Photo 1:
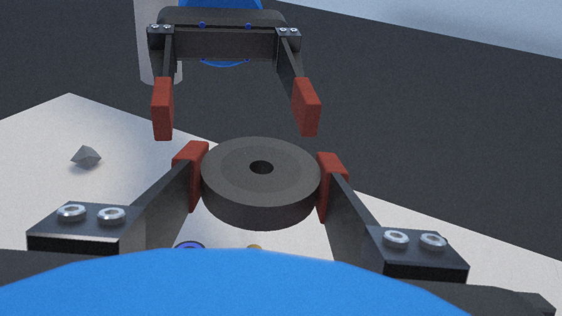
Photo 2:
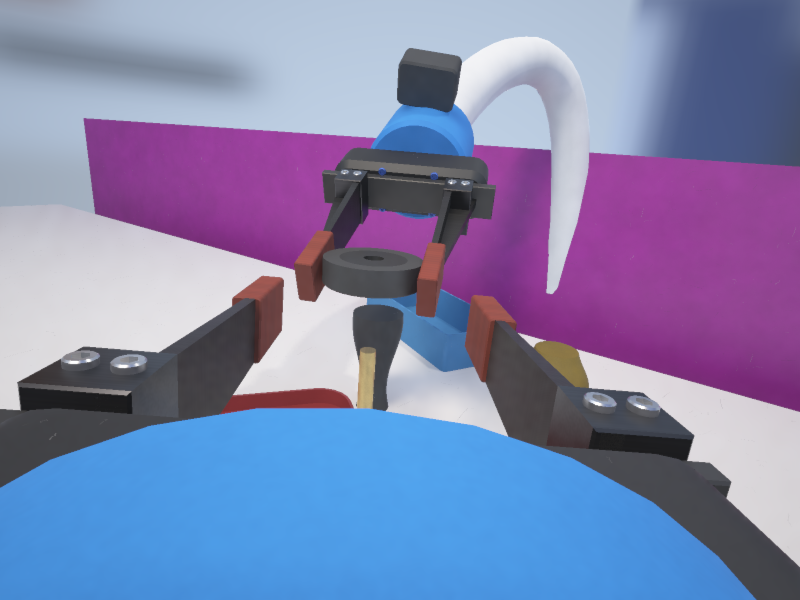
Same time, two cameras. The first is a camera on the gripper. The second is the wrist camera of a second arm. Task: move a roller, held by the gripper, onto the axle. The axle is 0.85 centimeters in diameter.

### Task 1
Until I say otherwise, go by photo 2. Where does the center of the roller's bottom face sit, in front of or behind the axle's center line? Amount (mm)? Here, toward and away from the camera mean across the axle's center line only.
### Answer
0 mm
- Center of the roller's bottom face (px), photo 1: (259, 191)
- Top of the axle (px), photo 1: (254, 250)
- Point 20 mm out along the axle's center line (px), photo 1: (256, 220)
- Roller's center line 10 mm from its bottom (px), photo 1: (261, 173)
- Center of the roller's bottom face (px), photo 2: (372, 283)
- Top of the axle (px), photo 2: (368, 350)
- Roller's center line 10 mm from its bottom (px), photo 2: (373, 264)
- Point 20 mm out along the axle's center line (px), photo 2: (370, 314)
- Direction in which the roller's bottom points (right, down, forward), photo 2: [-0.08, 0.95, 0.31]
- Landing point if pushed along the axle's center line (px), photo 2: (368, 350)
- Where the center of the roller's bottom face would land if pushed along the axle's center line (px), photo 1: (254, 250)
